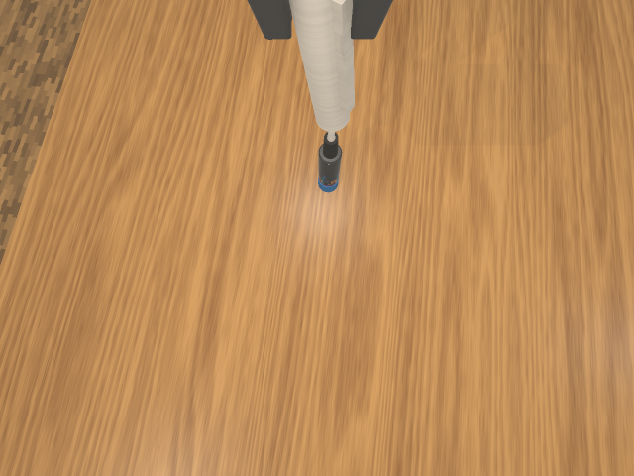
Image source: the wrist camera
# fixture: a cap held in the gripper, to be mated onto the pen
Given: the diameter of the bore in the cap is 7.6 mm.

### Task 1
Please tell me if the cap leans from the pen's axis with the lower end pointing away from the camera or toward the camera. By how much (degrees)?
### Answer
away, 1°
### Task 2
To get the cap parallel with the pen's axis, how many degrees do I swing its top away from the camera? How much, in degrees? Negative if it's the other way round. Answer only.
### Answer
1
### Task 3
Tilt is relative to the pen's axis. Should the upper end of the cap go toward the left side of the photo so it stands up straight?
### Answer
No
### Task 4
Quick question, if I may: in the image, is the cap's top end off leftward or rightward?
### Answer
It is off 7° leftward.
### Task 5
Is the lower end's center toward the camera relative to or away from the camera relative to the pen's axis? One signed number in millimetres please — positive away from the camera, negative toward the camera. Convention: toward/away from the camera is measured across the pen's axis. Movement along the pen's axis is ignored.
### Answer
-2.8
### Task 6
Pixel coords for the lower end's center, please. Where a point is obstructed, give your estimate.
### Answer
[332, 116]
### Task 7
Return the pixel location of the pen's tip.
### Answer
[331, 127]
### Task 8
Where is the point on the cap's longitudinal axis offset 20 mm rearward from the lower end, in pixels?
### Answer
[327, 74]
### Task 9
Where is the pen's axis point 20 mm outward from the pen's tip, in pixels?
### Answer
[334, 91]
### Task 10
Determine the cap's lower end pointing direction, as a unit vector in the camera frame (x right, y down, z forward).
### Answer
[0.13, 0.22, 0.97]
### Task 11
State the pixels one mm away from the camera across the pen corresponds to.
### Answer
2.4
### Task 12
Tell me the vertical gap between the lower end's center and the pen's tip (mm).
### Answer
10.9 mm
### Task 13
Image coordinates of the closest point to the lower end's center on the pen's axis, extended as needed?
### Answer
[333, 109]
